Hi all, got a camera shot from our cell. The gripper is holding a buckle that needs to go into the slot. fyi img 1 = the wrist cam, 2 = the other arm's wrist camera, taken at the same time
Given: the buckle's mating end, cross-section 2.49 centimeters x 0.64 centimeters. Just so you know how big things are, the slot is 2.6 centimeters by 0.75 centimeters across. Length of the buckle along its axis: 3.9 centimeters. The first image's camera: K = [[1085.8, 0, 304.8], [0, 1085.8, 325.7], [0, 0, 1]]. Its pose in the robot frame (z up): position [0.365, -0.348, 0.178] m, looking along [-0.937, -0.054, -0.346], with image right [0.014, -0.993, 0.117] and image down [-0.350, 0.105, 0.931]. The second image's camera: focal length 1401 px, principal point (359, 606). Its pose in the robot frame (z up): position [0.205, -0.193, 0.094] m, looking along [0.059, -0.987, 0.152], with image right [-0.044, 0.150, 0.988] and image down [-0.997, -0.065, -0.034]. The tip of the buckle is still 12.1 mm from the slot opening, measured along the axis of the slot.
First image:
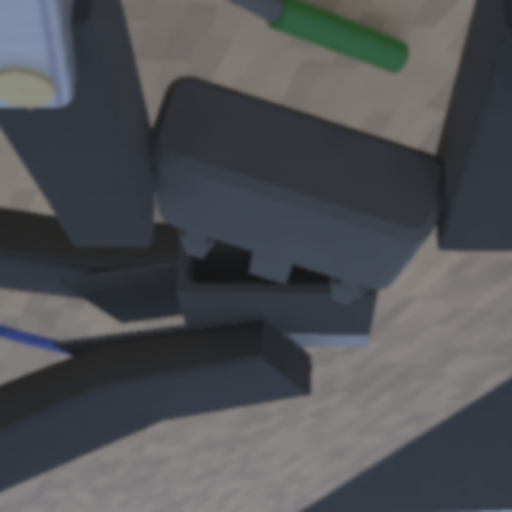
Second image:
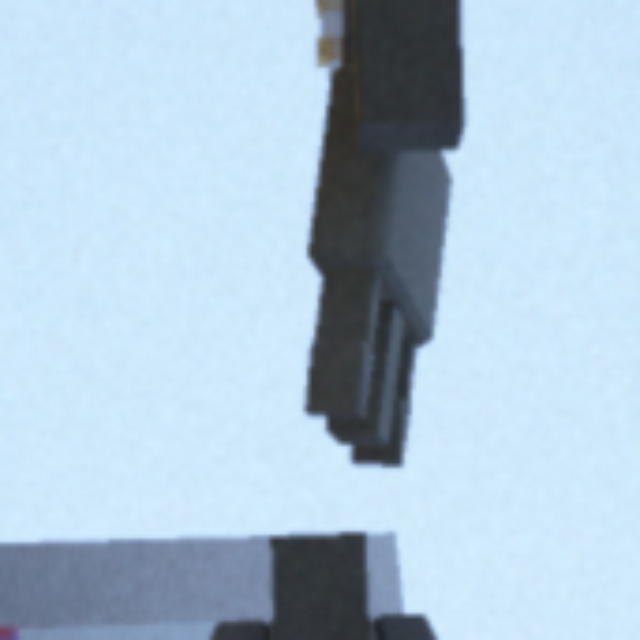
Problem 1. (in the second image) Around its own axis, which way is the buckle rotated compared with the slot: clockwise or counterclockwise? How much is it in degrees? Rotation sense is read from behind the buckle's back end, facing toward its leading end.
Clockwise, 16°
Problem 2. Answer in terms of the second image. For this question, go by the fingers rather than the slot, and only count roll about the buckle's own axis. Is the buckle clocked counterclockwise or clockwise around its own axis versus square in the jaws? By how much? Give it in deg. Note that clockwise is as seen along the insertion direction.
Clockwise, 16°
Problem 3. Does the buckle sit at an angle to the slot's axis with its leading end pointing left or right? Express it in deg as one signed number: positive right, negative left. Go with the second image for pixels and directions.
-9
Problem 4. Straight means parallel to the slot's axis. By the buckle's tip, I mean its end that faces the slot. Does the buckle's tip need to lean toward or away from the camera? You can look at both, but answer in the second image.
It needs to lean away from the camera.
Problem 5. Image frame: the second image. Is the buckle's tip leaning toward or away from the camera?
It's leaning toward the camera.
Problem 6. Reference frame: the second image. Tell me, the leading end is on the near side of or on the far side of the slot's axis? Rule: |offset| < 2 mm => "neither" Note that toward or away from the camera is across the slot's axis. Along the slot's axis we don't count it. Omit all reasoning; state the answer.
neither
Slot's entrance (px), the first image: (278, 260)
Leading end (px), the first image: (274, 256)
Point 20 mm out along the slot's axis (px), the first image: (276, 196)
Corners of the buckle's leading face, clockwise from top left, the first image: (200, 208), (362, 260), (348, 305), (185, 253)
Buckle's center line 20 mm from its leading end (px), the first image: (285, 213)
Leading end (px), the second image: (356, 441)
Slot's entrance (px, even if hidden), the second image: (318, 547)
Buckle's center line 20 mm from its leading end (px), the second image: (376, 277)
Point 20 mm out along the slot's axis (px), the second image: (312, 375)
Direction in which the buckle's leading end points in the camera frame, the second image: [-0.12, 0.98, -0.14]
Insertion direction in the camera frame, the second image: [0.04, 1.00, -0.06]
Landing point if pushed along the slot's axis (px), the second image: (360, 545)
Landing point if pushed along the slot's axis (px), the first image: (275, 291)
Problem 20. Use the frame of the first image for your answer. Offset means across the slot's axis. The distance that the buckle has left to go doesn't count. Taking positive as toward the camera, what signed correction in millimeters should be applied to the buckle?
-5 mm
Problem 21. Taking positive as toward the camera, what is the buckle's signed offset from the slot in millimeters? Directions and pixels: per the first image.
+5 mm
